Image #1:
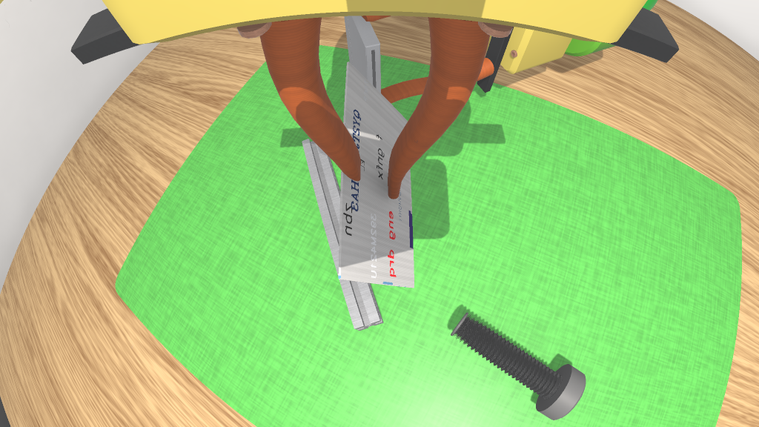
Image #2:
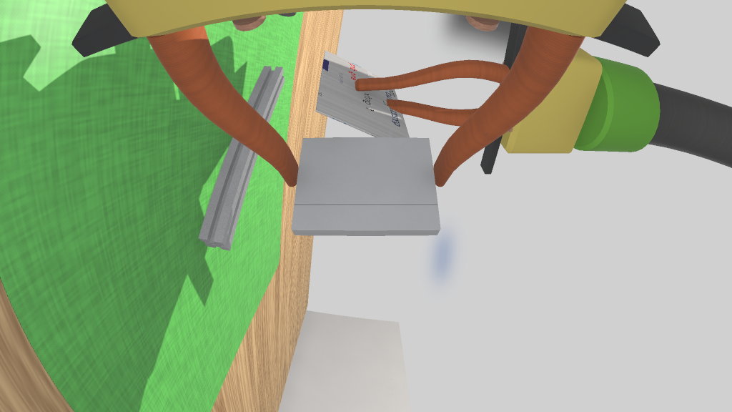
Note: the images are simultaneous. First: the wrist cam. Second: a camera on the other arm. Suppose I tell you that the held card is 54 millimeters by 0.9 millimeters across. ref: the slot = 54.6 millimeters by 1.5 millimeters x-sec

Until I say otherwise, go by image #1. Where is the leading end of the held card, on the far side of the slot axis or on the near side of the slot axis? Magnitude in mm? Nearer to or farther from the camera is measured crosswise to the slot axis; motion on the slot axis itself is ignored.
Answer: 0.4 mm to the near side
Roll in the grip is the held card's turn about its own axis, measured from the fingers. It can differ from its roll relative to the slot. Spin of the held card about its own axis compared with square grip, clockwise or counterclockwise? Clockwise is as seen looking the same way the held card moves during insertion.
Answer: counterclockwise
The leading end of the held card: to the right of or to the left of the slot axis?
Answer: right
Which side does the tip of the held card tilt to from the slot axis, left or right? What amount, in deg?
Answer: 16 deg right
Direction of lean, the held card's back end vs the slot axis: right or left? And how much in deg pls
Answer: 16 deg left
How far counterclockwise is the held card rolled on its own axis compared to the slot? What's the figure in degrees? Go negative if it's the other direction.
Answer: +30
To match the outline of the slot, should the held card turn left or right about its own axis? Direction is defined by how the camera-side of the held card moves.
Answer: right
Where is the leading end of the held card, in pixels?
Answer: (381, 94)
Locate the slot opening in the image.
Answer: (374, 92)
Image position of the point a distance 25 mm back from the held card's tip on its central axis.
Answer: (381, 140)
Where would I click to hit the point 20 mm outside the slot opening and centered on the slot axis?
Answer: (387, 124)
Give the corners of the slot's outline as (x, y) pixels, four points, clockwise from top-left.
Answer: (371, 51), (374, 51), (377, 124), (374, 124)
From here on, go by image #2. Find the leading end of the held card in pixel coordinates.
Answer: (367, 133)
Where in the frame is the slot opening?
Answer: (365, 141)
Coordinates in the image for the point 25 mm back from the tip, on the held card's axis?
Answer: (364, 107)
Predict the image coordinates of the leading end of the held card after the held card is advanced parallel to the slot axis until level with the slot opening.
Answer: (367, 137)
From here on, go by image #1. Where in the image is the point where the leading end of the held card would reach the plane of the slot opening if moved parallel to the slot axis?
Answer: (379, 90)
